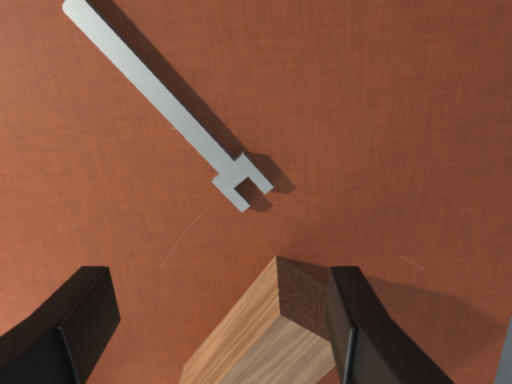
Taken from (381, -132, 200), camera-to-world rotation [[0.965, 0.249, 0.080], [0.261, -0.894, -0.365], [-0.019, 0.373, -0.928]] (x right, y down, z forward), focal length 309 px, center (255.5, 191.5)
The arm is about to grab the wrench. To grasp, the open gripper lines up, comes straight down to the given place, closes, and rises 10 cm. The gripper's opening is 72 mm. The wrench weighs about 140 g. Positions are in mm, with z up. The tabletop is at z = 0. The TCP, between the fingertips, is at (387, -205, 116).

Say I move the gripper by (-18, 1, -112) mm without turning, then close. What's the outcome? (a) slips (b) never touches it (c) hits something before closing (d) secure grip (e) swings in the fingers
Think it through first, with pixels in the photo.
Open fingertips: (162, 172) and (269, 172)
Their height above the table: 4 mm
Way in: a finger hits the wrench at (269, 182).
Answer: c

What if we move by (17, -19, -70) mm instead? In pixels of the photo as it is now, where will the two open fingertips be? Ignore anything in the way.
(194, 243) and (319, 243)

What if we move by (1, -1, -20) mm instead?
(139, 262) and (317, 262)

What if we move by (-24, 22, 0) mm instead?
(43, 222) and (277, 221)

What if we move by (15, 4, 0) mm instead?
(159, 293) and (372, 294)

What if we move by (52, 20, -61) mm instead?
(272, 205) and (413, 205)

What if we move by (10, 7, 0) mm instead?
(148, 285) and (363, 285)
